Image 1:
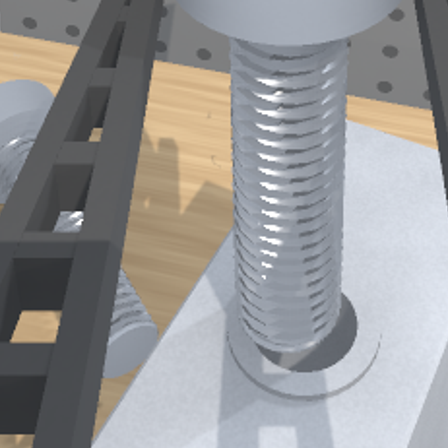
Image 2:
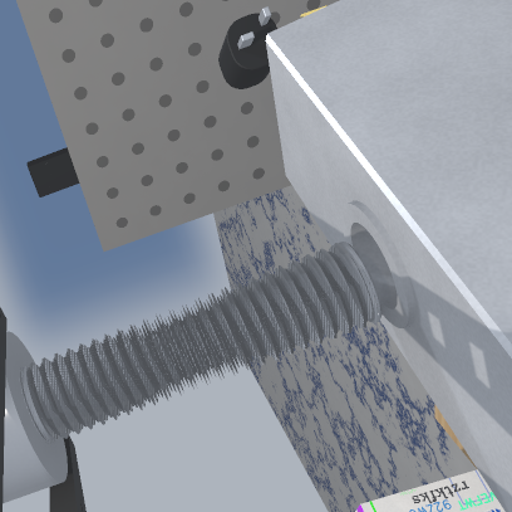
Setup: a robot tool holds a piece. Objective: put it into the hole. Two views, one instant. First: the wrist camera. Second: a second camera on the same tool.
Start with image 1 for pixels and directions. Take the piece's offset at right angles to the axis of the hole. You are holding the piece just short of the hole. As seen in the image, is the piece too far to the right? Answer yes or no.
No
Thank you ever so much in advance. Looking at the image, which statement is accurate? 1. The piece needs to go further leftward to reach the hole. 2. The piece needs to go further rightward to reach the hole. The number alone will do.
2
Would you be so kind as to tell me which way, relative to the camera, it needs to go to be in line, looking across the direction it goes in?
Toward the camera
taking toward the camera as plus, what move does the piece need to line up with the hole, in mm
+0.9 mm
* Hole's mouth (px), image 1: (304, 322)
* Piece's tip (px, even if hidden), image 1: (287, 308)
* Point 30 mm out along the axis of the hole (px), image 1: (305, 207)
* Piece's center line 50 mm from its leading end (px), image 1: (288, 105)
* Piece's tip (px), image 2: (361, 280)
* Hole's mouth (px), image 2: (373, 265)
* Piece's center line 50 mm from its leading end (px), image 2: (147, 362)
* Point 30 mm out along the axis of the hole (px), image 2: (239, 317)
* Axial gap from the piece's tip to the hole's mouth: 2.9 mm
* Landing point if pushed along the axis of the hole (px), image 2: (374, 275)
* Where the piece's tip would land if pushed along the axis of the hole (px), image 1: (287, 318)
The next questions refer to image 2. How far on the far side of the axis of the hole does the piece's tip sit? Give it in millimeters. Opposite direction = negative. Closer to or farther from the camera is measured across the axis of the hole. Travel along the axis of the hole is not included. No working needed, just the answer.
2.4
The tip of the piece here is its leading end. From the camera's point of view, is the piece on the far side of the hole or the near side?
The far side
